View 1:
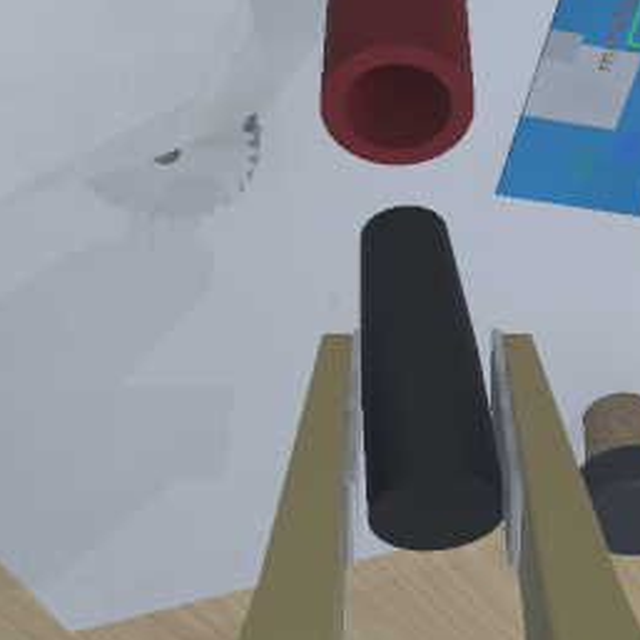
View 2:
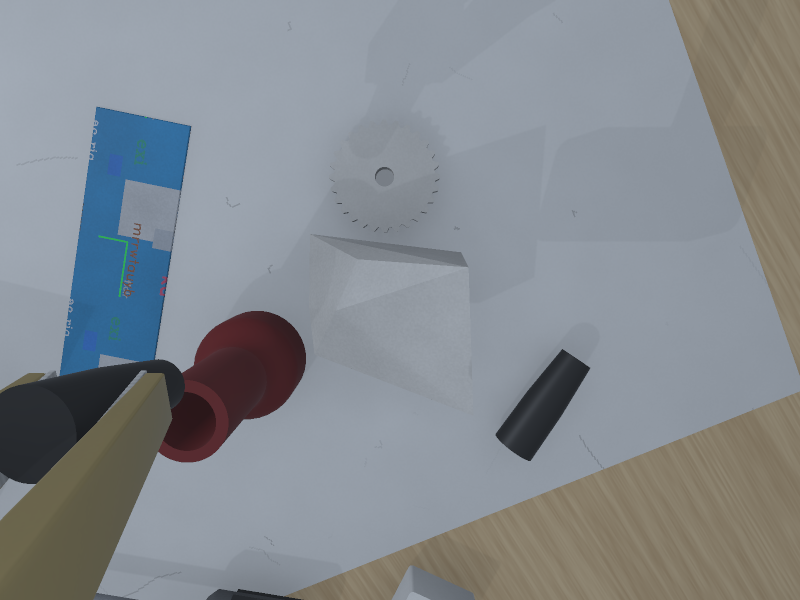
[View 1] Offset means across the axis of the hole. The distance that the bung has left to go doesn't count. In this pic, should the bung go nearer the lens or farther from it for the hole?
Nearer
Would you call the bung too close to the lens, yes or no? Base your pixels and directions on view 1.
No
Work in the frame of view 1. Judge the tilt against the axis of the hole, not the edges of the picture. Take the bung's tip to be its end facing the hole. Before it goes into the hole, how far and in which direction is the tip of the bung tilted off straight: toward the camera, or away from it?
4° toward the camera
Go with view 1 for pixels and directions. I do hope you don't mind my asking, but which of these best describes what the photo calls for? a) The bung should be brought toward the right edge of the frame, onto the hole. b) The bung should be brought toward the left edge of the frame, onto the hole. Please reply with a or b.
b
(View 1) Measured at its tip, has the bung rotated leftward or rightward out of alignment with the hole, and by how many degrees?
Leftward, 5°
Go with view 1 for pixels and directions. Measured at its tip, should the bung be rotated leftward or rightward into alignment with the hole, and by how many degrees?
Rightward, 5°
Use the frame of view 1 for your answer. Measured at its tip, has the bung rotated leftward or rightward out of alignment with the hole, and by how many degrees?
Leftward, 5°
